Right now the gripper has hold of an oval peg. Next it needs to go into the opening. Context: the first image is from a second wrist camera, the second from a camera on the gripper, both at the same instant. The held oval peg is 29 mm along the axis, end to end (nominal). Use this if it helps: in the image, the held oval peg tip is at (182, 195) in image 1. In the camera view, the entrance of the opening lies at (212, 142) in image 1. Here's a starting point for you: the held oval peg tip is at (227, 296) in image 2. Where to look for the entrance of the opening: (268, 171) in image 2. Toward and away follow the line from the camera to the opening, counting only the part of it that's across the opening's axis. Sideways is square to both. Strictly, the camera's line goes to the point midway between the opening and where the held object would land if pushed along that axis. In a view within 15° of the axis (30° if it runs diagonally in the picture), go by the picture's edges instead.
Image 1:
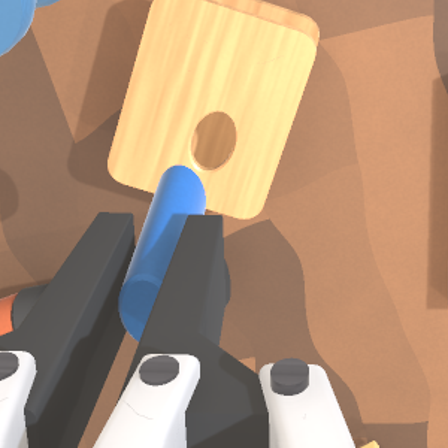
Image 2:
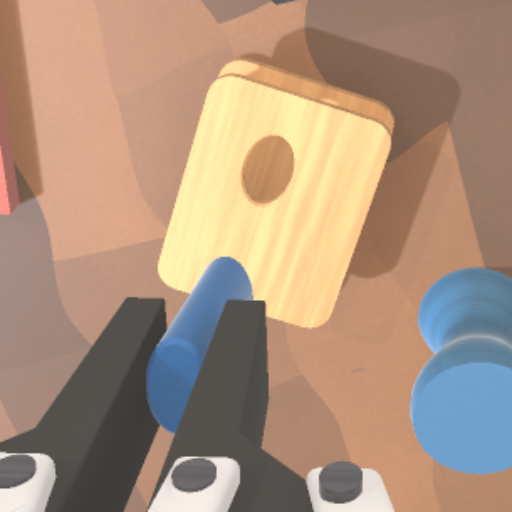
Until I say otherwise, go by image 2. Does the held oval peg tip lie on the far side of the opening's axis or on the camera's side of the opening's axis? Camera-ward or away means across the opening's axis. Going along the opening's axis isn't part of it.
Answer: Far side
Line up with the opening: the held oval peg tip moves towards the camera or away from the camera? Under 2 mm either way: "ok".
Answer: Towards
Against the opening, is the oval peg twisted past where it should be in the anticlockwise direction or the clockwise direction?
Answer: anticlockwise
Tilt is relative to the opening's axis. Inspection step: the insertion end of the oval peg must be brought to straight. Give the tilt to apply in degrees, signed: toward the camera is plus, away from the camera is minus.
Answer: 5.7°
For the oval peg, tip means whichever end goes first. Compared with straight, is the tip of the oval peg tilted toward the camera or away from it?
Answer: The tip is tilted 5.7° away from the camera.
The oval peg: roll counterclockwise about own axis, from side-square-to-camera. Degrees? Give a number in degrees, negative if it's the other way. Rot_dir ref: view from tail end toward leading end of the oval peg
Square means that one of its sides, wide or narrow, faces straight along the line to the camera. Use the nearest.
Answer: +27.5
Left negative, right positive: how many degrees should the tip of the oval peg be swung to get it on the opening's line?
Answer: -3.6°
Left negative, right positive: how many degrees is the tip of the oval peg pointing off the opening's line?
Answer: 3.6°
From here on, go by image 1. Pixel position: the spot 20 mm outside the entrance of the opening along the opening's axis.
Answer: (193, 189)
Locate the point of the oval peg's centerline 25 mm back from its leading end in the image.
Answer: (151, 296)
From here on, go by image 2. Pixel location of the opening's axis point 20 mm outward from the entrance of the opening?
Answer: (248, 220)
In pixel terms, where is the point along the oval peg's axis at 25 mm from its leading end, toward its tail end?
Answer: (183, 375)
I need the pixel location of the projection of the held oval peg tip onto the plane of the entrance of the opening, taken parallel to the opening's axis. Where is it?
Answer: (264, 202)
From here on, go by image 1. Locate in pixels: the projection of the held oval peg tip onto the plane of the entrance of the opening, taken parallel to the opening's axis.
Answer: (216, 114)
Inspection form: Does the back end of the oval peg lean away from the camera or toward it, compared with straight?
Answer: The back end leans 5.6° away from the camera.
